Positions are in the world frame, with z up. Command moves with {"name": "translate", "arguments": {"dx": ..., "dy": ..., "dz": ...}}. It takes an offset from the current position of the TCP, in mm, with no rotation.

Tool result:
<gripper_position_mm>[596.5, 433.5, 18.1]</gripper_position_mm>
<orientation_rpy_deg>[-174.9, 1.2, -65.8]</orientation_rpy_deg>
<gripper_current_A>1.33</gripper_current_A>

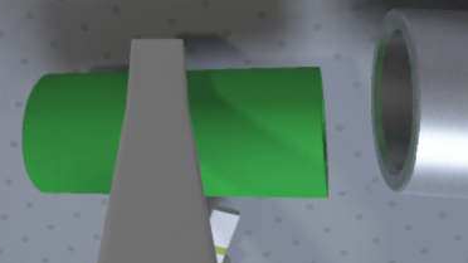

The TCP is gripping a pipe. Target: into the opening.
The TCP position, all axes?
[596.5, 433.5, 18.1]
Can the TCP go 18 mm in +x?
{"name": "translate", "arguments": {"dx": 18.0, "dy": 0.0, "dz": 0.0}}
